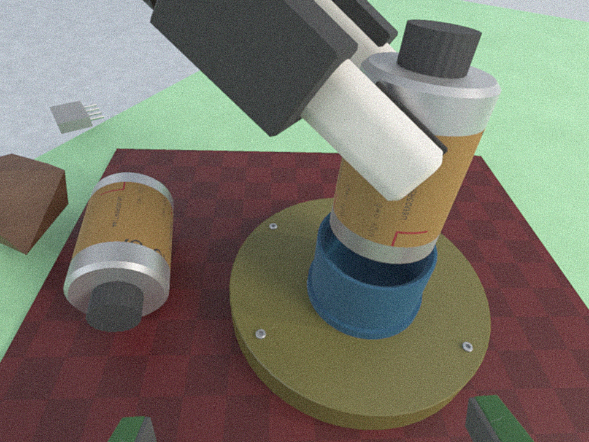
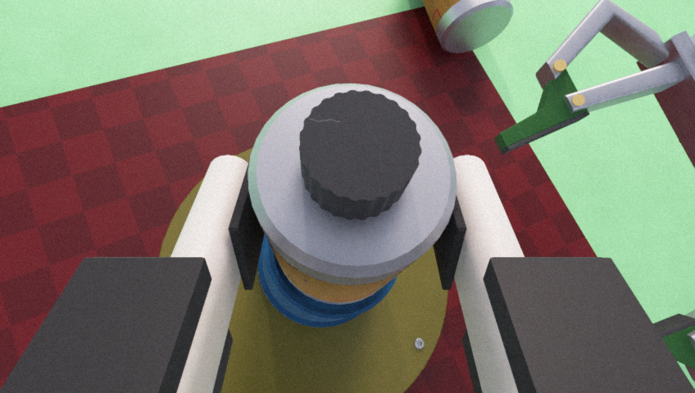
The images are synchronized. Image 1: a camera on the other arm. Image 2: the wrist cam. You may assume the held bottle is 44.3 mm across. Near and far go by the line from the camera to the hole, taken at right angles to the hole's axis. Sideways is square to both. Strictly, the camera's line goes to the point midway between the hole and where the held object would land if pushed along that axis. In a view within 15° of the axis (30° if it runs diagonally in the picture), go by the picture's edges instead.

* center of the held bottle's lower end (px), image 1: (380, 231)
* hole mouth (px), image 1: (376, 241)
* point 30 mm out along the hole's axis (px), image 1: (392, 187)
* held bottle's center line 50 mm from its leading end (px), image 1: (415, 118)
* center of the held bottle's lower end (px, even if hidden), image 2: (338, 241)
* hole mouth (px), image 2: (335, 246)
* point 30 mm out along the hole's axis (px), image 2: (353, 225)
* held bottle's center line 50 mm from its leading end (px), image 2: (348, 195)
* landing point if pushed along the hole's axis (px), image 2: (335, 245)
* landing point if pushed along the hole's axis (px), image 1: (377, 241)
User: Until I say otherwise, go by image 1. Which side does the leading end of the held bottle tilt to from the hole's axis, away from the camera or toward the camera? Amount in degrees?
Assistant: toward, 8°
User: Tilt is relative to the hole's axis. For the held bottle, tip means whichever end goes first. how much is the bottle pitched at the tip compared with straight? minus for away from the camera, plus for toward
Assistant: +8°
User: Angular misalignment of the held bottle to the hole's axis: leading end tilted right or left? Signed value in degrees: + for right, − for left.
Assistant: 0
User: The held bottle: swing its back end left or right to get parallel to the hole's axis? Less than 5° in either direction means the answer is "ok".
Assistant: ok
